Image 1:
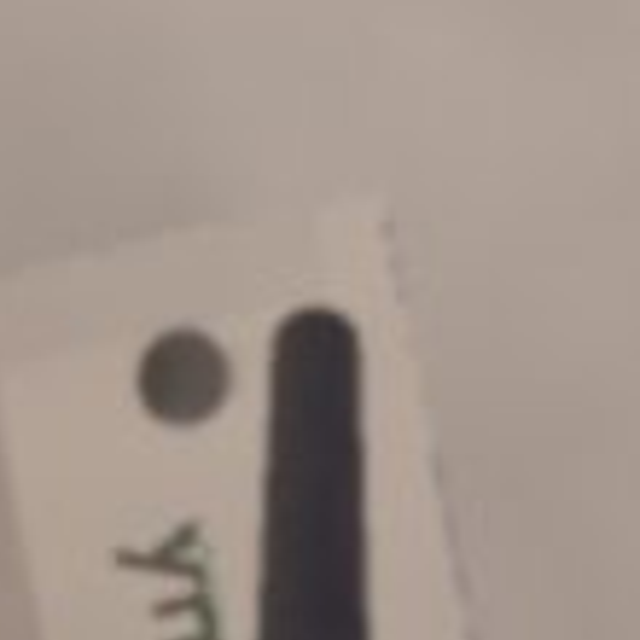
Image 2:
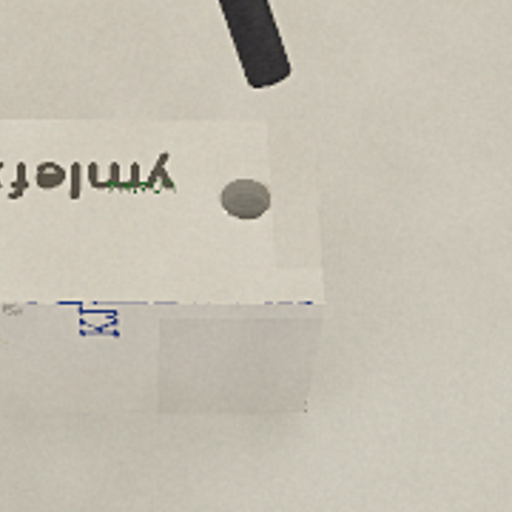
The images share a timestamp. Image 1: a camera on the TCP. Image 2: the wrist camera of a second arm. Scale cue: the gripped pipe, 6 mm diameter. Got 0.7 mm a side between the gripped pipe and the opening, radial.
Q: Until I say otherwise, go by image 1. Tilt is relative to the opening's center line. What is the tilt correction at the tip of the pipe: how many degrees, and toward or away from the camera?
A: 22° toward the camera

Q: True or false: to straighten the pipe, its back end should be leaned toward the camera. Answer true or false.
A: false

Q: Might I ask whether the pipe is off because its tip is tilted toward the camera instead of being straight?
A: No

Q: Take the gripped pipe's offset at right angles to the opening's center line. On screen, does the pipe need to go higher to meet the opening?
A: No

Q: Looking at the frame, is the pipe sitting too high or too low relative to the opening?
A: Too high

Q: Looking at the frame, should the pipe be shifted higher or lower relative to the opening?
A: Lower

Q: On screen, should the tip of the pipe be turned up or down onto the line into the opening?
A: down

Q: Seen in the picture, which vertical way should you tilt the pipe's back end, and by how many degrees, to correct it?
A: Up, 24°
